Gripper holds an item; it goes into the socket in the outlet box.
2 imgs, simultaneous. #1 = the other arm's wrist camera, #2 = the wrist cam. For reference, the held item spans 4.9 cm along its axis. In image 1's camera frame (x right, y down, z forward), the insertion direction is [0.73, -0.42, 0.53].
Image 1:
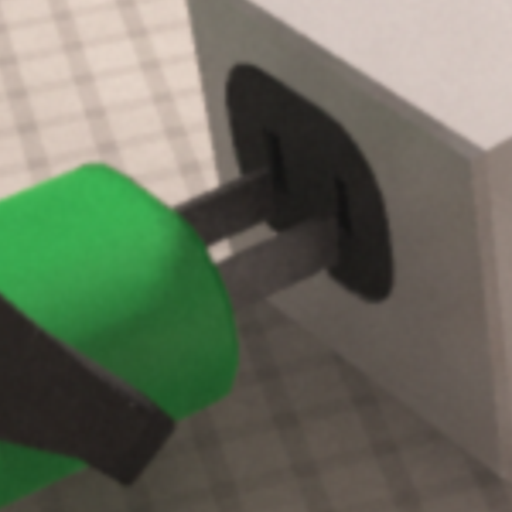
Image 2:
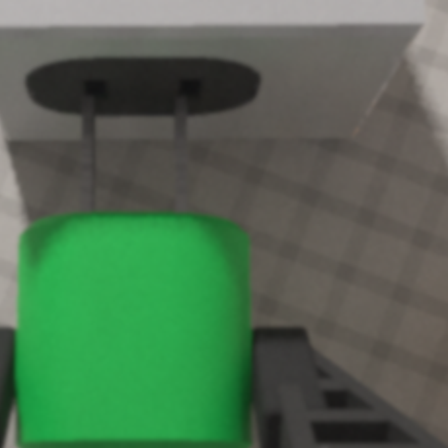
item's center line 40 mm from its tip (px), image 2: (133, 389)
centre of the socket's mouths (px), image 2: (143, 89)
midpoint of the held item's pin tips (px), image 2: (134, 102)
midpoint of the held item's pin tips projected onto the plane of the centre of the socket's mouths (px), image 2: (134, 99)
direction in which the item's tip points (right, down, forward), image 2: [0.00, -0.99, 0.15]
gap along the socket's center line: 0.3 mm
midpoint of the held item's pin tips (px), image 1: (304, 212)
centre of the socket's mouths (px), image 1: (307, 183)

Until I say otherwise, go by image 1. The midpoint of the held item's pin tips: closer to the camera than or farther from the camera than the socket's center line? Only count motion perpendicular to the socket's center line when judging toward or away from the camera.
farther

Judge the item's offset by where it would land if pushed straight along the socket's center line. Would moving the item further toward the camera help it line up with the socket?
Yes
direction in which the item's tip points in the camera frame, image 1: [0.74, -0.39, 0.55]
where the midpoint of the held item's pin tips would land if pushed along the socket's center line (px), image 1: (306, 211)
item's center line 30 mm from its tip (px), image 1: (74, 317)
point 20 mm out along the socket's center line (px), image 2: (144, 235)

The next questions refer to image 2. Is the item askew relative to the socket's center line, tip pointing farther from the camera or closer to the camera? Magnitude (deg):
farther, 2 degrees

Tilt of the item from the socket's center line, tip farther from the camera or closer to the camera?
farther
